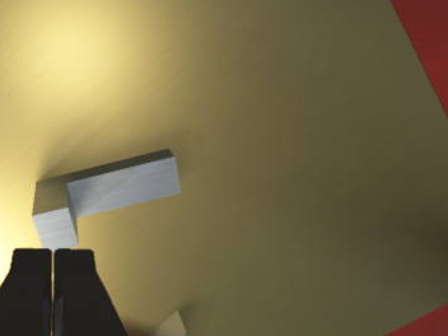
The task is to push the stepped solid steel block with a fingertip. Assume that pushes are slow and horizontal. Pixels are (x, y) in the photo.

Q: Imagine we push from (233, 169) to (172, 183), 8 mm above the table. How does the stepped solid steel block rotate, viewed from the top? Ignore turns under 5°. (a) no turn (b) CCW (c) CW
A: a
